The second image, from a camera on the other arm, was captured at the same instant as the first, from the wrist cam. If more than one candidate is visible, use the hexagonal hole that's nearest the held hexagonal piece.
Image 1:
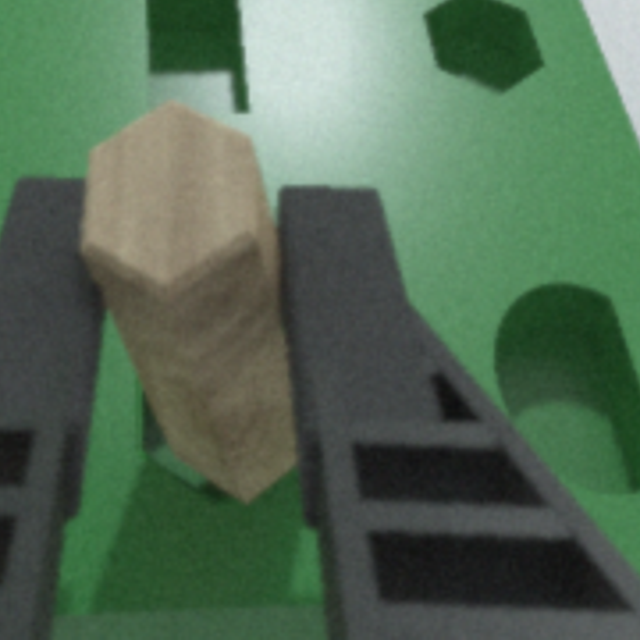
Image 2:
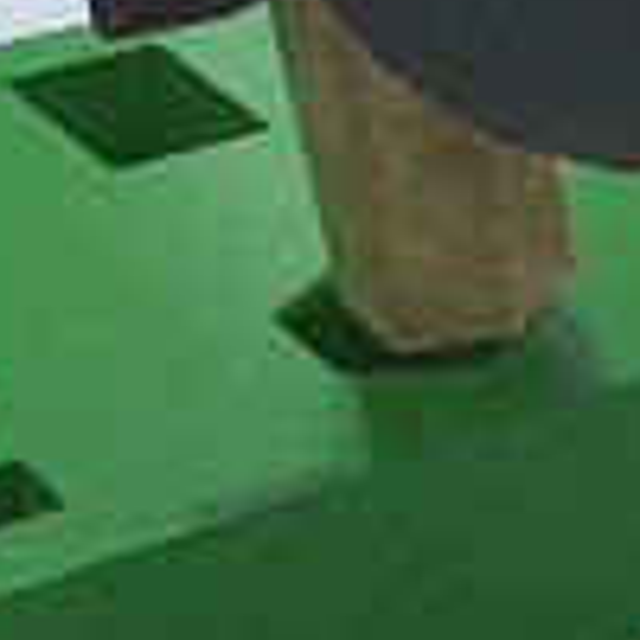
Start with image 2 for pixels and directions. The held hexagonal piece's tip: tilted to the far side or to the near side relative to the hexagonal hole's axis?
Far side
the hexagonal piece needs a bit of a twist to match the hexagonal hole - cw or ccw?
ccw
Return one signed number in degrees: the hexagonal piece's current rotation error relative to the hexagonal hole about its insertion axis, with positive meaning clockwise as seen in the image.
3
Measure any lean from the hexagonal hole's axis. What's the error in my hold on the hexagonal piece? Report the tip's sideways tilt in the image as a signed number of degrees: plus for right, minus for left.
9°
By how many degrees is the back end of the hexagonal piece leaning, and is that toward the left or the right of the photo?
9°, toward the left.
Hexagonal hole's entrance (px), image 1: [213, 395]
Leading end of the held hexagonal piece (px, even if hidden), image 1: [243, 406]
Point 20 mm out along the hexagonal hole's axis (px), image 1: [217, 298]
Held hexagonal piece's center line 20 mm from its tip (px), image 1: [212, 315]
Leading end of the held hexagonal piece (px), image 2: [459, 292]
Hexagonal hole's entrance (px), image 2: [409, 312]
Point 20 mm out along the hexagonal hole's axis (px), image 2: [398, 41]
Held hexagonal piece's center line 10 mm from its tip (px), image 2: [432, 168]
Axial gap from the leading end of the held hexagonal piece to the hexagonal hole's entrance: 1.4 mm
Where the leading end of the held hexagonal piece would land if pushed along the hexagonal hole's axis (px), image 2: [459, 310]
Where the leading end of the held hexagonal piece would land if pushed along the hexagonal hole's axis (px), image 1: [243, 412]
